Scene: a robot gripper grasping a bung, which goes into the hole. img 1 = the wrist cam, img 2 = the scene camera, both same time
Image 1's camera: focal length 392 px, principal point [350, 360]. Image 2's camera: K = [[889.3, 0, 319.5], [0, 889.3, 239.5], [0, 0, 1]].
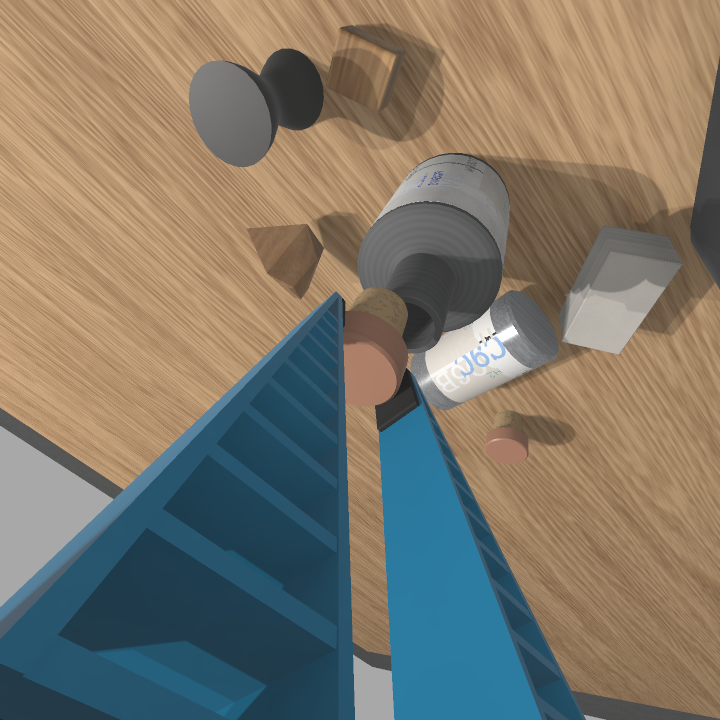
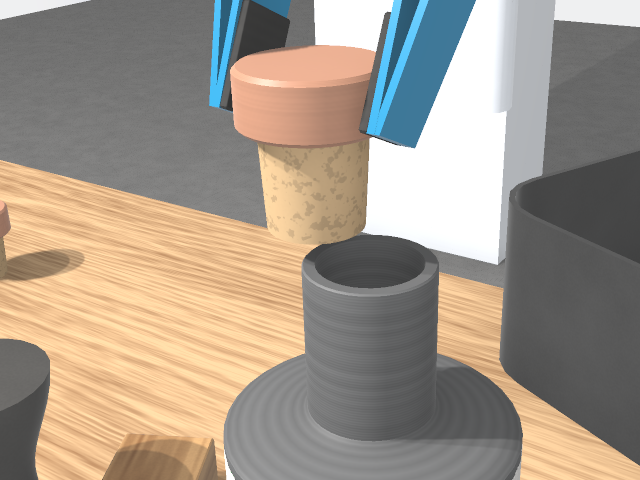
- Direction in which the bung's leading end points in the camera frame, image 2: [0.03, 0.91, 0.42]
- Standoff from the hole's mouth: 6.4 mm
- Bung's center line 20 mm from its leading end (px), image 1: [365, 341]
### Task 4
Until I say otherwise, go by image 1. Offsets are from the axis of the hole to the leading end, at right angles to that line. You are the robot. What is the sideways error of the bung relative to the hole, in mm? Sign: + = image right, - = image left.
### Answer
-12.3 mm
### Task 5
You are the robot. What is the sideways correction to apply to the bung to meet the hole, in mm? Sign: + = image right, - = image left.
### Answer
+12.3 mm
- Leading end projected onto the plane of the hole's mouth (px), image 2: [317, 248]
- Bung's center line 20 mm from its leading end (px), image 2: [313, 141]
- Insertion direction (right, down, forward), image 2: [0.03, 0.91, 0.42]
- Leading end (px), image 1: [380, 311]
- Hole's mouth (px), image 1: [405, 326]
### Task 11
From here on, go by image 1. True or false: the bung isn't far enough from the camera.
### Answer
True
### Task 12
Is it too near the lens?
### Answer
Yes
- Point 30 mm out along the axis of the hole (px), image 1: [387, 373]
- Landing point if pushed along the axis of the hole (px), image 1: [384, 302]
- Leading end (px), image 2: [316, 223]
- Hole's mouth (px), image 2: [369, 262]
